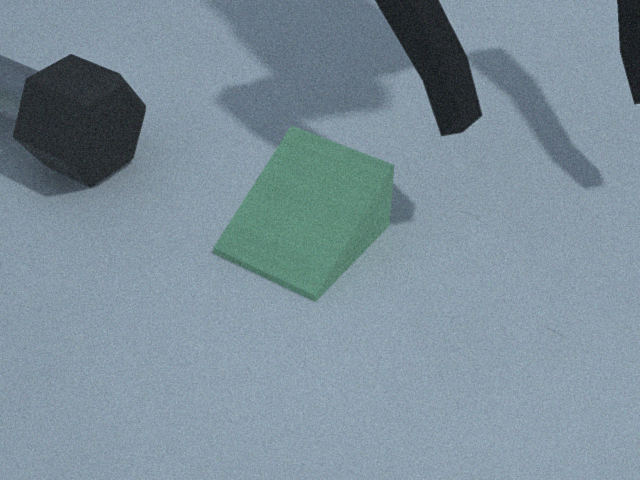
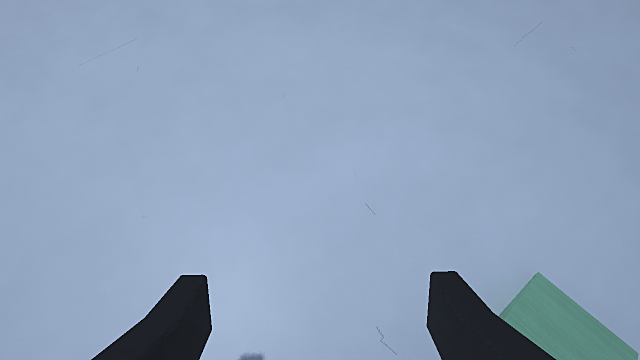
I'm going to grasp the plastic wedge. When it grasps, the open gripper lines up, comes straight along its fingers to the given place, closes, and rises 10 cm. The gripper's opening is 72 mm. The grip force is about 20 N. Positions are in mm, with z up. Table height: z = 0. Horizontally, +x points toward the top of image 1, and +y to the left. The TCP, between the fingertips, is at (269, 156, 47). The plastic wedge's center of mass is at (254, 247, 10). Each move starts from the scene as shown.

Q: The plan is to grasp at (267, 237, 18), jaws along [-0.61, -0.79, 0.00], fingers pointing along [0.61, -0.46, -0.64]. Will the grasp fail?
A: No

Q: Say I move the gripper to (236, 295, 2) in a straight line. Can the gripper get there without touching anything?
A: No

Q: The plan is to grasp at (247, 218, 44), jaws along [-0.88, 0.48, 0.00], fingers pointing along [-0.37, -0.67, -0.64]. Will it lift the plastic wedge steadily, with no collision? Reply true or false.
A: false

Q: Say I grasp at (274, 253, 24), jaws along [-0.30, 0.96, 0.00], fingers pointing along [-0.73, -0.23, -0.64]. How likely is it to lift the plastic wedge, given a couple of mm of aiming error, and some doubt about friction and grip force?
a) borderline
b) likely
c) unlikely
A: c

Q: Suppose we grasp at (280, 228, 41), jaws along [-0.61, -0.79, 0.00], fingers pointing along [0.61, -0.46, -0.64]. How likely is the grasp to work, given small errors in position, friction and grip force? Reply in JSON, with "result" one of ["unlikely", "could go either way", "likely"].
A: {"result": "unlikely"}
